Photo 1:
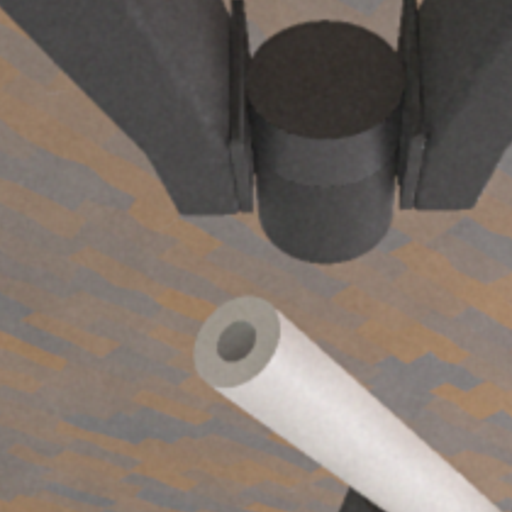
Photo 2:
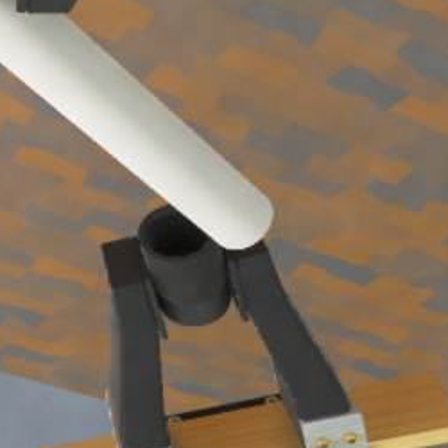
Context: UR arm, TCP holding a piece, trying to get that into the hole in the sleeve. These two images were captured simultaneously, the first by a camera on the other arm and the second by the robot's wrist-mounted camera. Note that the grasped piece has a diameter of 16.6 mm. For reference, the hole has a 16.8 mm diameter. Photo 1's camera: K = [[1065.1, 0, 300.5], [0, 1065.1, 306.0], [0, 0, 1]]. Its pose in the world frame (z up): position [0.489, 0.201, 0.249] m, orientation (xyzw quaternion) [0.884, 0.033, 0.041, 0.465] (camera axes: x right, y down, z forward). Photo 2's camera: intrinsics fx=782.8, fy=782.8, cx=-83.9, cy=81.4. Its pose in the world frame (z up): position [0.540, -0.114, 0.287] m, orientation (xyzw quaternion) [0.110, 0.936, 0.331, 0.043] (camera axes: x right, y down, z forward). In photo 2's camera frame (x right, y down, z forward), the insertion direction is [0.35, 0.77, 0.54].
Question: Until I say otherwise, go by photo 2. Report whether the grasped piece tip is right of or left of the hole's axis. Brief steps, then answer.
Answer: Tip at (242, 219), hole at (176, 231)
Gap along the axis ≈ 15.6 mm
Pushed straight in, it lands at (249, 259)
Its miss has a component of 65.1 px right
Scale that way ≈ 3.85 px/mm
Offset = 65.1 / 3.85 = 16.9 mm
So: right
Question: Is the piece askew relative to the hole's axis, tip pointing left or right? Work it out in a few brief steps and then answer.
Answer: Tip at (242, 219)
50 mm back along its center line: (116, 111)
If it were straight, that would be at (213, 66)
The difference has a component of 104.0 px left
At about 4.67 px/mm, that's 104.0 / 4.67 = 22.3 mm
Its back end leans asin(22.3 / 50) = 26° that way, so its tip points right
So: right
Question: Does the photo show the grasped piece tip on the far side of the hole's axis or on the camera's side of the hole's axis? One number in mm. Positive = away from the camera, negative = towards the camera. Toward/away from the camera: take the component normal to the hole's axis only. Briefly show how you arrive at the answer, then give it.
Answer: Photo 2: tip at (242, 219), hole at (176, 231)
Photo 1: tip at (236, 341), hole at (325, 207)
Let g be the gap along the axis, d the offset away from photo 2's camera, and s the offset to the right in photo 2
s ≈ 16.9 mm
In photo 2 it looks -0.2 mm out along the axis: 0.67 g + 0.74 d - 0.04 s = -0.2
In photo 1 it looks 21.8 mm out along the axis: 0.59 g - 0.8 d + 0.12 s = 21.8
Solving: g = 15.4 mm, d = -13.3 mm
So: -13.3
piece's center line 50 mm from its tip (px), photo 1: (364, 444)
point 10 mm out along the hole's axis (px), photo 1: (325, 242)
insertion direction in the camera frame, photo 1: [-0.02, -0.51, -0.86]
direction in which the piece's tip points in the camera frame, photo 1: [-0.47, -0.44, -0.77]
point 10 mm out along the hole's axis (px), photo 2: (170, 207)
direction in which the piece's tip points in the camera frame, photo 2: [0.73, 0.56, 0.38]
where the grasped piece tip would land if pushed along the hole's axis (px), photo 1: (228, 291)
